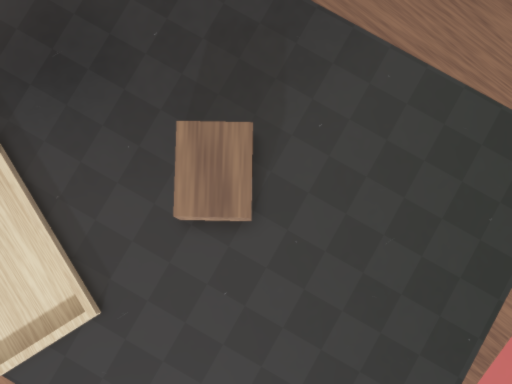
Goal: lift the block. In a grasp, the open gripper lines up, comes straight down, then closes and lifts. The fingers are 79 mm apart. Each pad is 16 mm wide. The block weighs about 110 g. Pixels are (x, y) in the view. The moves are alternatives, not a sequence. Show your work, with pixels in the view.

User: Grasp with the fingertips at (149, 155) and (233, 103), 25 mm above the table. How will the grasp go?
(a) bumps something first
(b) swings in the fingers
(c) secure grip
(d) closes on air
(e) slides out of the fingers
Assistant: Way in: clear.
The fingers overlap it by 17 mm from their tips.
They meet a corner or a slope.
That's too steep for friction to hold.
Answer: e

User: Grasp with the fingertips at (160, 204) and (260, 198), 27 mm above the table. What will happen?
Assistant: Way in: clear.
The fingers overlap it by 15 mm from their tips.
Width at the pads: 60 mm
Once gripped, the pads press on it about 5° from head-on.
Weight: about 110 g
Center of mass: (215, 172), 24 mm horizontally from the middle of where it's gripped
The pads can hold that.
Answer: It's held firmly, and lifts cleanly.

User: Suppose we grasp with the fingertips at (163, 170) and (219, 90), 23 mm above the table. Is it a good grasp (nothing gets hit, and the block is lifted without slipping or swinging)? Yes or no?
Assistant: Way in: clear.
The fingers overlap it by 19 mm from their tips.
They meet a corner or a slope.
That's too steep for friction to hold.
Answer: No
